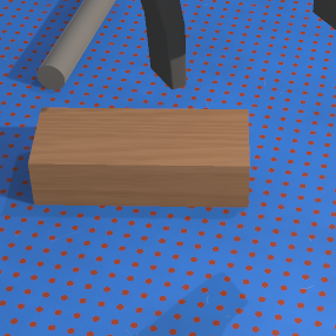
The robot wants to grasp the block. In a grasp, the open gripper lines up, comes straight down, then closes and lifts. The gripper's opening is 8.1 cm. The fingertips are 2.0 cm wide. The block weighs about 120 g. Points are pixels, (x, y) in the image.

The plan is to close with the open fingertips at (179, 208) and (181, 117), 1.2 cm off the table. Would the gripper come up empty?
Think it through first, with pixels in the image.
Way in: clear.
The fingers overlap it by 2.0 cm from their tips.
Width at the pads: 5.0 cm
Once gripped, the pads press on it head-on.
Weight: about 120 g
Center of mass: (142, 156), 2.2 cm horizontally from the middle of where it's gripped
The pads can hold that.
Answer: No
